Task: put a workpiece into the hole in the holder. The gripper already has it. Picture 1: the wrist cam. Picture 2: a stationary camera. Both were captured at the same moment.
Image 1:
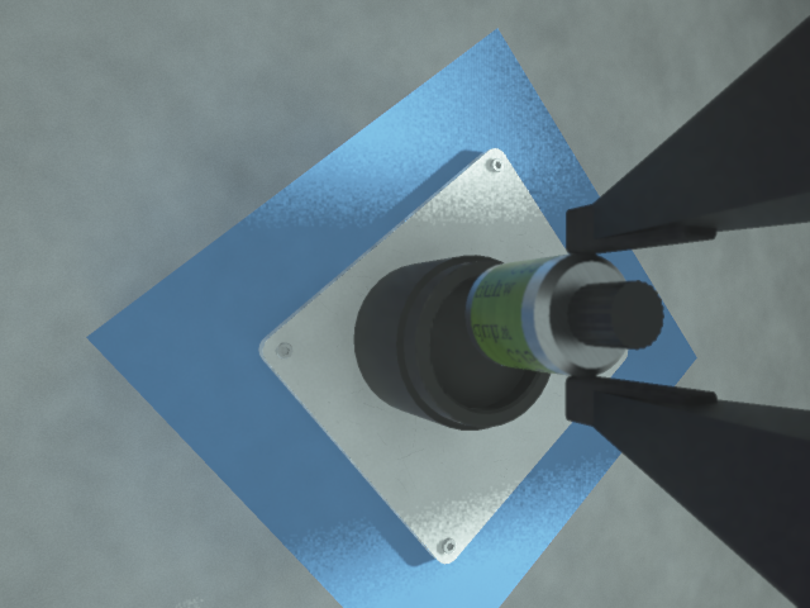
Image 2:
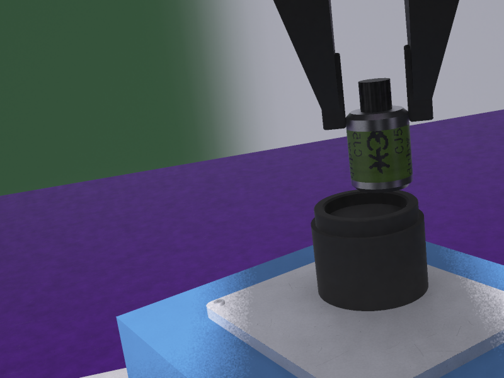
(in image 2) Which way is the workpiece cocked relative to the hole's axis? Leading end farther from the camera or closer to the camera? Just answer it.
closer
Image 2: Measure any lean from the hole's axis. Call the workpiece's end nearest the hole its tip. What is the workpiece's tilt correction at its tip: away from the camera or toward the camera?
The tip needs 2° away from the camera.
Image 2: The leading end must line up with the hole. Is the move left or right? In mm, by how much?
8 mm left
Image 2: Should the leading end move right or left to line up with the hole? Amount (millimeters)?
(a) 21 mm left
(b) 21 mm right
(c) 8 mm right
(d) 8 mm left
d
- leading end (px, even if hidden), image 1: (506, 314)
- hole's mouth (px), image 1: (490, 343)
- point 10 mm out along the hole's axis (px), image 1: (513, 345)
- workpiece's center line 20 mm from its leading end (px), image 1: (556, 314)
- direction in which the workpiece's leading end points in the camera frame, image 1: [-0.39, 0.01, 0.92]
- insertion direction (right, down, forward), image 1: [-0.42, 0.01, 0.91]
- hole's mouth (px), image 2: (365, 203)
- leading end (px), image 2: (382, 186)
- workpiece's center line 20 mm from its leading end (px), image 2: (378, 138)
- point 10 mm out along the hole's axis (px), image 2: (363, 180)
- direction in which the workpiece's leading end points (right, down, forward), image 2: [0.12, 0.96, 0.23]
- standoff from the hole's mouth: 7 mm
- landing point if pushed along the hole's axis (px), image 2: (383, 201)
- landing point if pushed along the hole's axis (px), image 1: (490, 314)
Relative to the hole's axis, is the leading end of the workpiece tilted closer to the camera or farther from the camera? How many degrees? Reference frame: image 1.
2 deg farther
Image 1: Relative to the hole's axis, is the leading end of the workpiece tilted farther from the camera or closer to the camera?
farther
